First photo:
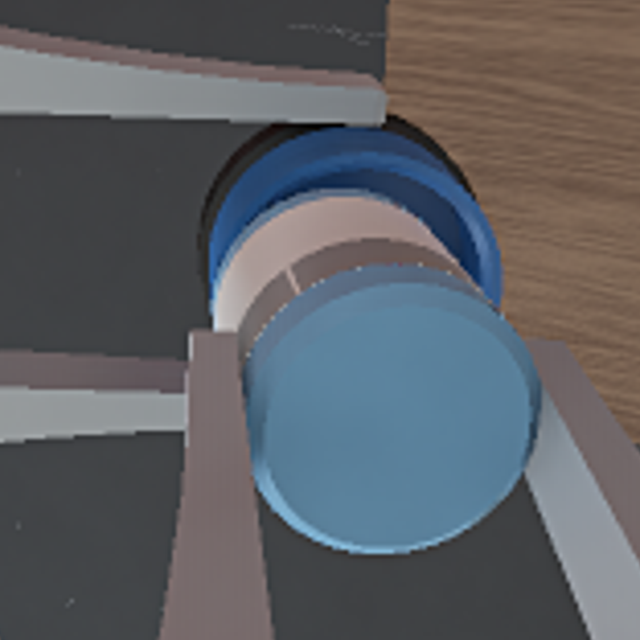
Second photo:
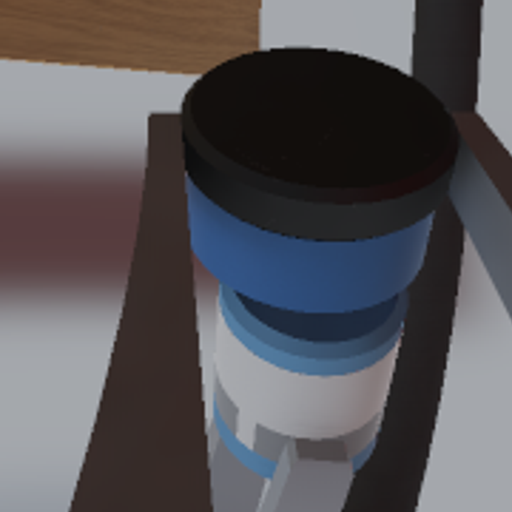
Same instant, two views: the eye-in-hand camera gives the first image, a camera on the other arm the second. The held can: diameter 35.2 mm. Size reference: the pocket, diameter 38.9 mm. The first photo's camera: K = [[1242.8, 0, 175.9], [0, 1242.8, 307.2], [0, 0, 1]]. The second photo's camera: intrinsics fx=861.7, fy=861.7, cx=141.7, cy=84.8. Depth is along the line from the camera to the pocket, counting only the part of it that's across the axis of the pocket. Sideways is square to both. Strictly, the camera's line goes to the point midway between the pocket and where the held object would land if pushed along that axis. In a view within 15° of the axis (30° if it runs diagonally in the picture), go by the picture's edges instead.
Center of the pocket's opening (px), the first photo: (358, 293)
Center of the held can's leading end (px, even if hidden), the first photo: (329, 299)
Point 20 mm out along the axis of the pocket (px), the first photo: (380, 345)
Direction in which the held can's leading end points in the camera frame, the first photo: [-0.07, -0.36, 0.93]
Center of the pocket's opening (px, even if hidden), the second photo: (302, 225)
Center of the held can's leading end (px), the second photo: (313, 275)
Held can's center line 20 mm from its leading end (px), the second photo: (303, 345)
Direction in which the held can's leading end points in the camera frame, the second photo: [-0.01, -0.83, -0.56]
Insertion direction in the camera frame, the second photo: [0.00, -0.85, -0.52]
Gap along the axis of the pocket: 7.6 mm
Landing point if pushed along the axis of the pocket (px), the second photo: (317, 245)
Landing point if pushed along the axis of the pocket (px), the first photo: (322, 281)
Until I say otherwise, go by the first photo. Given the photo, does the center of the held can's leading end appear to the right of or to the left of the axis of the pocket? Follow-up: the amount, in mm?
4.3 mm left
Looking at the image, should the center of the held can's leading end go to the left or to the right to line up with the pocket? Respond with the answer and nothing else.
Right
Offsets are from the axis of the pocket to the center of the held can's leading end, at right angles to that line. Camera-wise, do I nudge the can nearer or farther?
farther
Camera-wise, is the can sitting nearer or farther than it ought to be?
nearer
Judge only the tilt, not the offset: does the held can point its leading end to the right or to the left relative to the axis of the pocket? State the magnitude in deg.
2.8 degrees left
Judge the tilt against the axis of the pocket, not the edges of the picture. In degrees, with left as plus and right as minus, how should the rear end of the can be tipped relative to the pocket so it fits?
+2.8°
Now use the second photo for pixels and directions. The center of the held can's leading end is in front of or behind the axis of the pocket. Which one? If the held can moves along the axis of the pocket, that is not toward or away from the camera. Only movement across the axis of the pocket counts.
In front
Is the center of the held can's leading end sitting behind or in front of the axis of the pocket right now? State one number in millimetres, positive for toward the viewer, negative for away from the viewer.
+5.0
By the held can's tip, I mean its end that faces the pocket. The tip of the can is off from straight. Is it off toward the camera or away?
toward
